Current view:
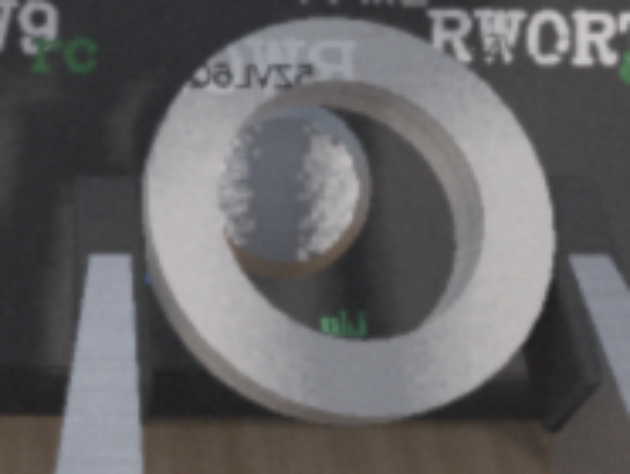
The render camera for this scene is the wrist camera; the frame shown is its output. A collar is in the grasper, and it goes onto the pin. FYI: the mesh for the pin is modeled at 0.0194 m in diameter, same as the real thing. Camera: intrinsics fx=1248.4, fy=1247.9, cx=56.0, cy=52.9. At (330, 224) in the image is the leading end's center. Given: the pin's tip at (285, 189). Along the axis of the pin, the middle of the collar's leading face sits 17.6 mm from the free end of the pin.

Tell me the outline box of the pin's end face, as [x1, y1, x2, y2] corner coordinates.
[213, 117, 356, 261]
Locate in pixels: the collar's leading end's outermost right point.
(519, 226)
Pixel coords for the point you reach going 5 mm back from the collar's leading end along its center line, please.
(346, 210)
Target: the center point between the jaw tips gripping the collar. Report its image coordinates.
(324, 208)
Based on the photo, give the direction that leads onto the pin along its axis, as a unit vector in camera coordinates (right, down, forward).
[-0.03, 0.01, 1.00]
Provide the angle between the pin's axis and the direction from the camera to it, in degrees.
13.2°
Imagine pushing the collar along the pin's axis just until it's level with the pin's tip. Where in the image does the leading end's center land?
(289, 204)
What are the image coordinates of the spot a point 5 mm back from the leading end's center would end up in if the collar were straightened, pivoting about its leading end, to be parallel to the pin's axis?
(345, 231)
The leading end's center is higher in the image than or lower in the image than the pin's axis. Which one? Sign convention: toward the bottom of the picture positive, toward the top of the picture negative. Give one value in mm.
1.6
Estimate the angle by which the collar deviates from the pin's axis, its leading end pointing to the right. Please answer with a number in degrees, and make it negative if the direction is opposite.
-2.1
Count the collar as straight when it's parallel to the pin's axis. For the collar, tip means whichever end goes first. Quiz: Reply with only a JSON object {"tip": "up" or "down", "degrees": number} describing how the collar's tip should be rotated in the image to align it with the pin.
{"tip": "up", "degrees": 21.7}
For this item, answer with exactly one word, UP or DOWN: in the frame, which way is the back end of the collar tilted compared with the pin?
UP
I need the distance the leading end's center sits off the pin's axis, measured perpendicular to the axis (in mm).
1.7 mm
